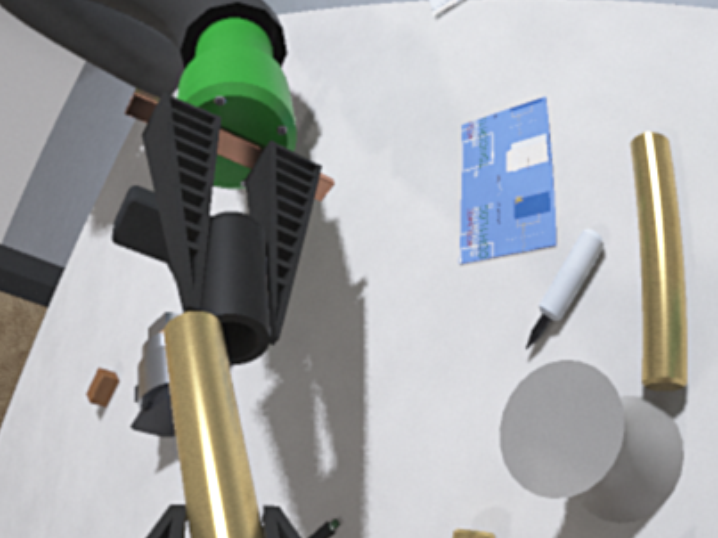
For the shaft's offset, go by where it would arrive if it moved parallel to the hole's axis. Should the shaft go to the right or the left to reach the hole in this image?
The right
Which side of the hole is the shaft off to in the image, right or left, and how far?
Left, 12.9 mm
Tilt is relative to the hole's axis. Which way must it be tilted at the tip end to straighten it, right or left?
right
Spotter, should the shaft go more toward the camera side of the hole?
No
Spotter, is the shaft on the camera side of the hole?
Yes
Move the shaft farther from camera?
Yes
